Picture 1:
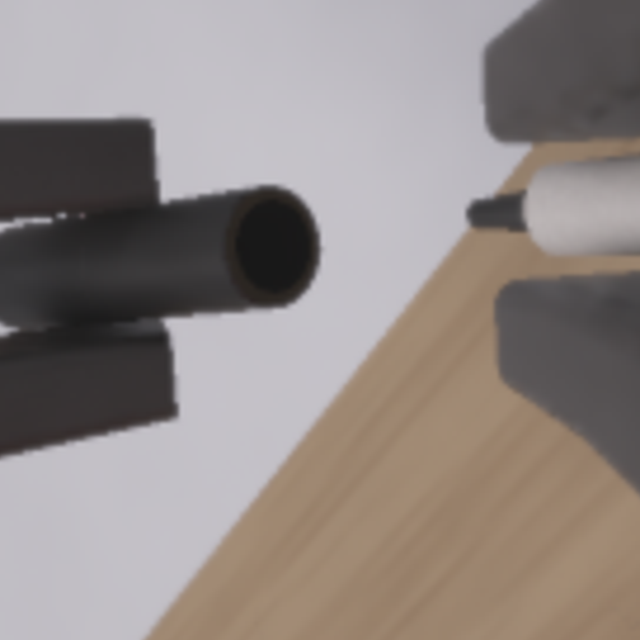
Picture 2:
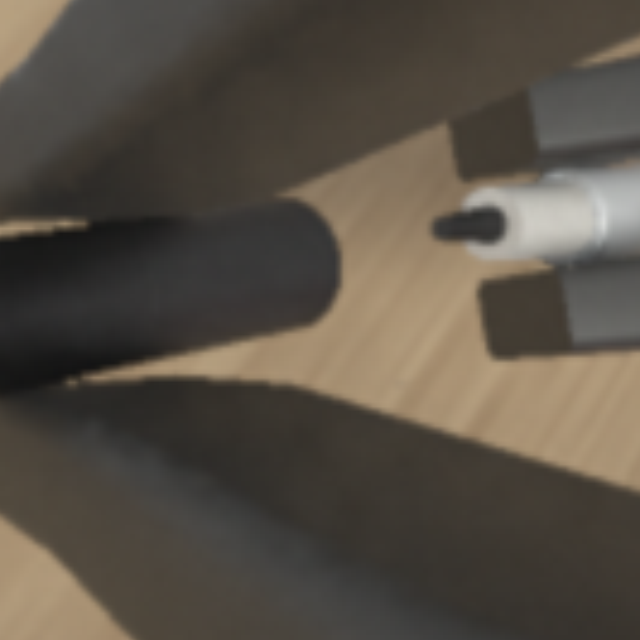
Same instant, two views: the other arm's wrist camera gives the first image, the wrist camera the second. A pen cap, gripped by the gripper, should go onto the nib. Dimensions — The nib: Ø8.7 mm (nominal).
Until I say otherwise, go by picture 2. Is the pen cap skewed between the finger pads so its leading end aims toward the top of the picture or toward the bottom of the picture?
up
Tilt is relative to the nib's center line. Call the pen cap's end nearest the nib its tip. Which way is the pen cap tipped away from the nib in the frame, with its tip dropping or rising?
rising
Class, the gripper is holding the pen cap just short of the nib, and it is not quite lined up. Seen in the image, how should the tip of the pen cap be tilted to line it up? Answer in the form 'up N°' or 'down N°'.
down 3°
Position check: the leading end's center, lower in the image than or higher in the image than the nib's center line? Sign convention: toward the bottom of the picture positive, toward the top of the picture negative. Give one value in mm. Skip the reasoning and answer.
1.9
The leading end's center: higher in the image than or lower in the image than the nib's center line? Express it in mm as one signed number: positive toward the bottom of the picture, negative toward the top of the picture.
1.9
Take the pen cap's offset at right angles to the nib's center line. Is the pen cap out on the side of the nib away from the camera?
No
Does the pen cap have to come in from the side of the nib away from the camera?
No
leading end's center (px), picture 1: (274, 246)
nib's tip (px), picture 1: (476, 214)
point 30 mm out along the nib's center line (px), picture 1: (268, 226)
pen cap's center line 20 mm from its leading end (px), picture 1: (159, 260)
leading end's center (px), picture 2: (289, 262)
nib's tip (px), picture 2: (440, 229)
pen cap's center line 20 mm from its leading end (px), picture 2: (144, 288)
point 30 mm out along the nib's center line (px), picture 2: (262, 244)
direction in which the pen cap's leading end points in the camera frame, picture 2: [0.69, -0.05, 0.72]
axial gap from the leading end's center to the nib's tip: 27.8 mm
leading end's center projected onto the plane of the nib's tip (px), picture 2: (452, 246)
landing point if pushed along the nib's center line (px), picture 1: (468, 236)
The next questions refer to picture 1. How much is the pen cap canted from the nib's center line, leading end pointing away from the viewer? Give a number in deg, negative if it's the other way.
-1
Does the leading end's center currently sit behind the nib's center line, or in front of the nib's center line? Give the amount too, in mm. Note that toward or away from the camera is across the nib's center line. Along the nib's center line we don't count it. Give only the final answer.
1.1 mm in front
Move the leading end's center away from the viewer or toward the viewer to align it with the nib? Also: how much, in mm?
1.1 mm away
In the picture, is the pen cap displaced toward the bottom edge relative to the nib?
Yes
